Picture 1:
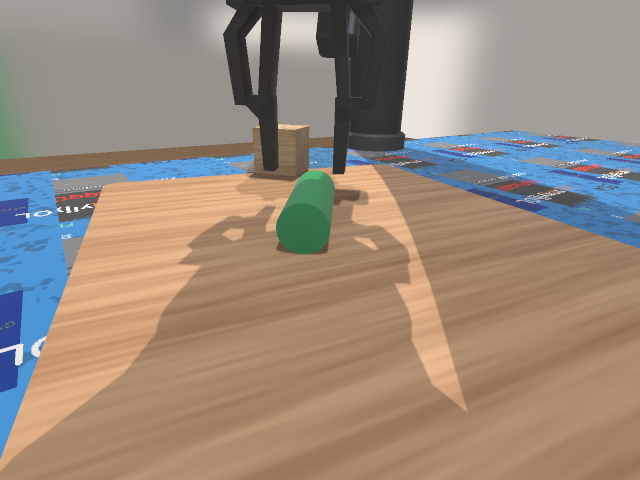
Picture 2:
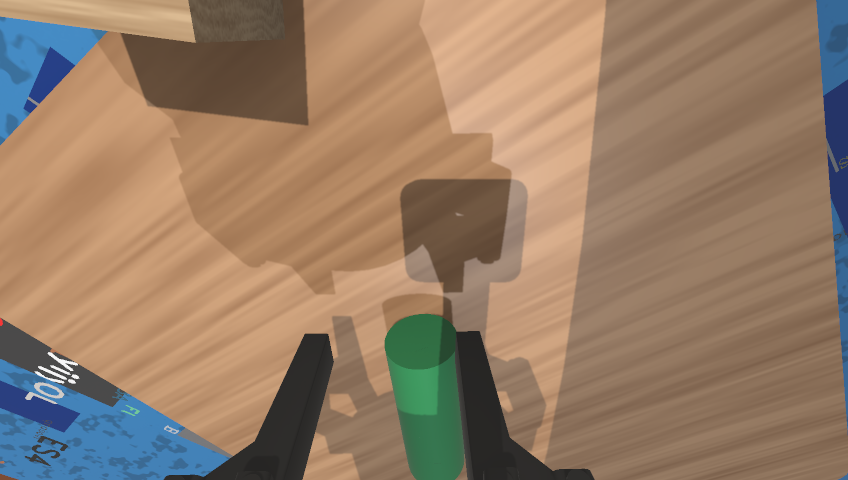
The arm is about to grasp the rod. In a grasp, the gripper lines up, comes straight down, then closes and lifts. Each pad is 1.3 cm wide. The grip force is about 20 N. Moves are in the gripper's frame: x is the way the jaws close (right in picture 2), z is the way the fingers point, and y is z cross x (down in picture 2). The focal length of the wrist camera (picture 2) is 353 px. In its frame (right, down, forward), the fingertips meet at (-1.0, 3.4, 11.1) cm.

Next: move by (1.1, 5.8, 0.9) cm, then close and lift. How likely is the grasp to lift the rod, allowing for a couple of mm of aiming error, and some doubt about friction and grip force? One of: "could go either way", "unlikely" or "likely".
likely

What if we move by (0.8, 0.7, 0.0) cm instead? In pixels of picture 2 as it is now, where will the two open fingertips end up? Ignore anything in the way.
(359, 363) and (479, 361)

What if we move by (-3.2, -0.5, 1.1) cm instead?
(239, 315) and (356, 313)
